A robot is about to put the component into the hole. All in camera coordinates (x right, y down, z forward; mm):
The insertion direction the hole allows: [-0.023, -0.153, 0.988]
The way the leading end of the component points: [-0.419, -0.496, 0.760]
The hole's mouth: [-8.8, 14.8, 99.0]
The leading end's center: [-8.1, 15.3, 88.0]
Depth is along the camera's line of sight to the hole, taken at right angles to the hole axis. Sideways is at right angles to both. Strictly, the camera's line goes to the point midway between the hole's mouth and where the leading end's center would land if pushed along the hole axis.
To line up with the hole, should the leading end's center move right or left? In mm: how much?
0 mm

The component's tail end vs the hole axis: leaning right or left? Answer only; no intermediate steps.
Right

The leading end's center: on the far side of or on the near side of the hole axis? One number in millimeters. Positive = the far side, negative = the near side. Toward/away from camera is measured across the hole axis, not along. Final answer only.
-1

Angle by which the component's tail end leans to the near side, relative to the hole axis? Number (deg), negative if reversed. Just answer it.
-18
